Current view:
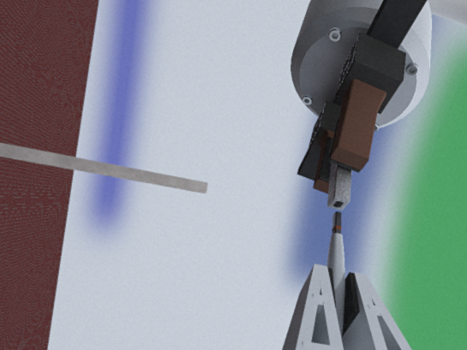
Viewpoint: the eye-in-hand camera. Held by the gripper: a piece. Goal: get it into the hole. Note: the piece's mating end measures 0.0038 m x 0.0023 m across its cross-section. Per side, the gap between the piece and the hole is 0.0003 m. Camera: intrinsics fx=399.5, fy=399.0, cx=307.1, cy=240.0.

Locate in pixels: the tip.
(337,213)
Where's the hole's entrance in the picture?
(338,204)
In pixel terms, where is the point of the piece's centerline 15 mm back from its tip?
(335,252)
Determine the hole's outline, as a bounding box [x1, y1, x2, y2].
[333, 201, 343, 207]
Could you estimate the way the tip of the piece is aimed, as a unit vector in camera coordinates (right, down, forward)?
[0.06, -0.91, 0.42]
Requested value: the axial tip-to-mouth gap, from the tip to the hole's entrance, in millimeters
2
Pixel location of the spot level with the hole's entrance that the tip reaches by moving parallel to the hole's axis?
(337,209)
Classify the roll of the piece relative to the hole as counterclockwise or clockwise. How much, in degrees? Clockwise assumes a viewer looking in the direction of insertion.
Can't tell exactly from this view: somewhere between 11° clockwise and 32° counterclockwise. I'd look again from closer, or from another side.
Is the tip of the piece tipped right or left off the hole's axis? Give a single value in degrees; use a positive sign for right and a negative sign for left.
-2
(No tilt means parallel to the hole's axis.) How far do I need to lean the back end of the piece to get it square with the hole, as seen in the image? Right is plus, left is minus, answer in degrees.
-2°
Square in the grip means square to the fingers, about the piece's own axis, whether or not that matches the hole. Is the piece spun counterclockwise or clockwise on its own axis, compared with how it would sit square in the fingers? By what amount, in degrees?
Unclear from this view: somewhere between 29° clockwise and 13° counterclockwise. I'd look again from closer, or from another side.
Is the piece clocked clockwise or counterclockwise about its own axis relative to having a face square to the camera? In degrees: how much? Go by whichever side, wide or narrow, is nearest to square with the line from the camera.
Hard to tell from this view: probably between 27° clockwise and 16° counterclockwise. I'd look again from closer, or from another side.
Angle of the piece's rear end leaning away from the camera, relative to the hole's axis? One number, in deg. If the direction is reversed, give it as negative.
0
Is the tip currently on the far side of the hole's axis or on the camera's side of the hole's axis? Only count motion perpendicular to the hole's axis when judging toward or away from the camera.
far side
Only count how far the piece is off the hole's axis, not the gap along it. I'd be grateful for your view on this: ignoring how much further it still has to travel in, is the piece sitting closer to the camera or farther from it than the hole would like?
farther
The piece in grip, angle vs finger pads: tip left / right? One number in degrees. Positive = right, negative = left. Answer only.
-2
